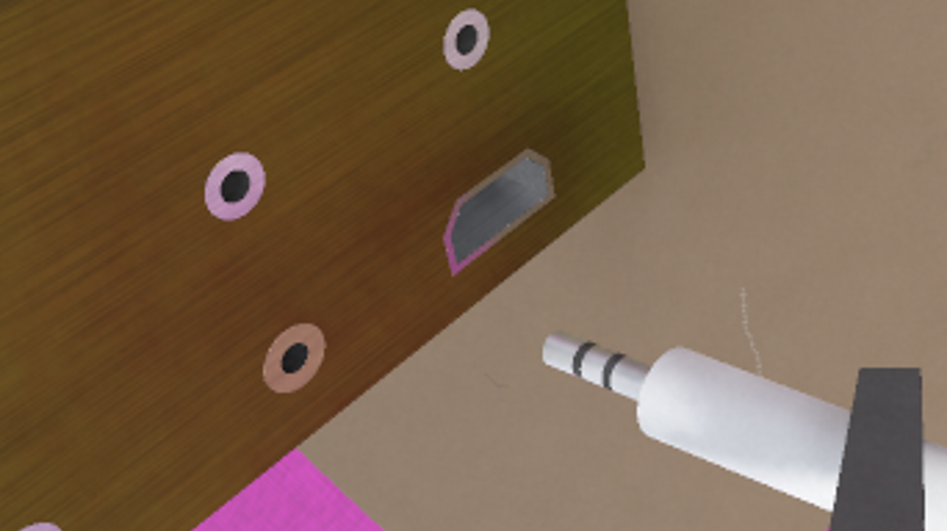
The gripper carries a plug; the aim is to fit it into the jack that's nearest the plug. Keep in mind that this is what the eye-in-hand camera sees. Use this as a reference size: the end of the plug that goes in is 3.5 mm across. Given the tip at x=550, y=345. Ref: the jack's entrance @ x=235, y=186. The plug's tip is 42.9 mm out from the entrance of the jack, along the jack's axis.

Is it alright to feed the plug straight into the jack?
No. Swing the plug's back end 3° down in the image and 4° away from the camera, pivoting on its tip. Shift the plug 1.0 mm up in the image. Then push it straight in.
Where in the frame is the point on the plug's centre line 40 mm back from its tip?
x=910, y=488
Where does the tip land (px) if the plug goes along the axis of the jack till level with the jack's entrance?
x=229, y=194
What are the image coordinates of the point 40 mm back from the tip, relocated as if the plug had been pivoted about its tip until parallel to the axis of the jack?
x=909, y=514
